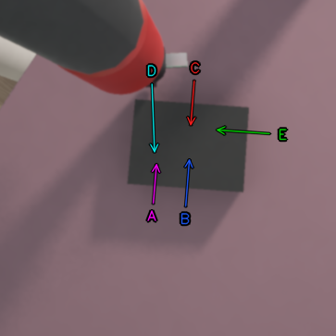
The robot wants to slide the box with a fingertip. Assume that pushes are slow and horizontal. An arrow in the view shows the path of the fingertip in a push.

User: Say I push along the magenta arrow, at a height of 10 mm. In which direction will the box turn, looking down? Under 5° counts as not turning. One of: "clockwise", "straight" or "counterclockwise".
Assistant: clockwise
